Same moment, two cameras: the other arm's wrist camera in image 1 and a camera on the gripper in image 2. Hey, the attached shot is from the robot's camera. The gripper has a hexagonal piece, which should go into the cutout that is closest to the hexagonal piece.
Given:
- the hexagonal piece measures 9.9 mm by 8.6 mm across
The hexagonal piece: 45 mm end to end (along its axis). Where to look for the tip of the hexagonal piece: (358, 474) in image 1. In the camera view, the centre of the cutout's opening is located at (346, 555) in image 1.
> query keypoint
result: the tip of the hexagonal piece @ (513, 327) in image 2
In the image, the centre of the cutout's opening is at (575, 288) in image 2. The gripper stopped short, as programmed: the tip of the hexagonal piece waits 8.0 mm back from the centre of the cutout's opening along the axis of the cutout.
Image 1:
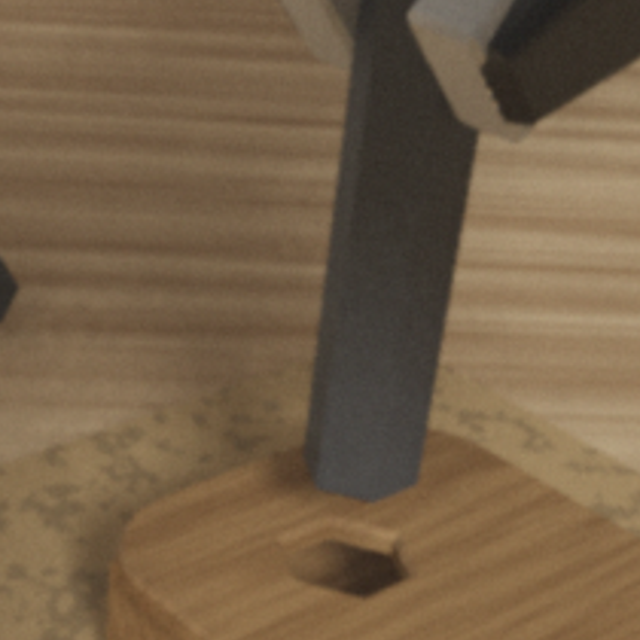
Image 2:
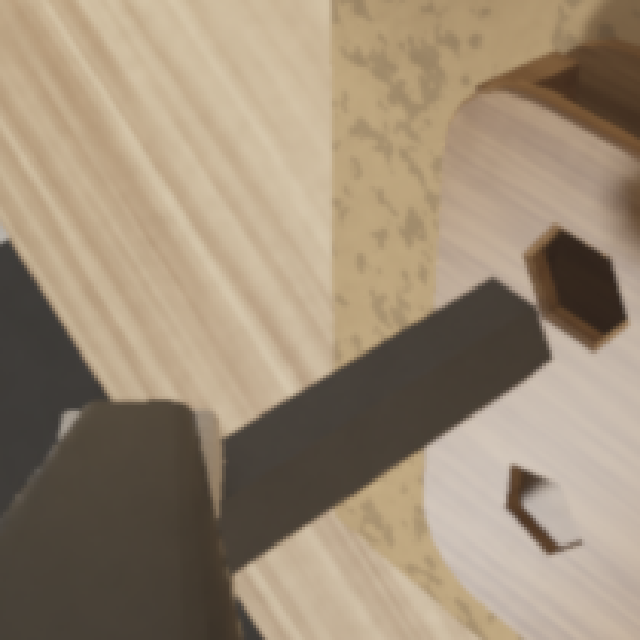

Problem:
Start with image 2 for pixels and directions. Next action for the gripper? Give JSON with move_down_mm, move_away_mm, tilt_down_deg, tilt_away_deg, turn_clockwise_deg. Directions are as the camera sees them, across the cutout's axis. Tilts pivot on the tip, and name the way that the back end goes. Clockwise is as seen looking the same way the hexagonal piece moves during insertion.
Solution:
{"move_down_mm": 0.0, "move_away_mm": 0.0, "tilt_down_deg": 0, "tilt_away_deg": 0, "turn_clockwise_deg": 0}
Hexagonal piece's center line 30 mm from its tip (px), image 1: (413, 109)
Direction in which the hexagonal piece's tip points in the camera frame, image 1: [-0.07, 0.78, 0.62]
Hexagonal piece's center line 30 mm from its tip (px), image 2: (235, 502)
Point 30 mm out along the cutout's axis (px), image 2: (316, 450)
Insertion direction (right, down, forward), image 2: [0.74, -0.51, 0.44]
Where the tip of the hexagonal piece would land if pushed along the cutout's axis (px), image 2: (575, 288)
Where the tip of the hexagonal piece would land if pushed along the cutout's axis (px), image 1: (346, 555)
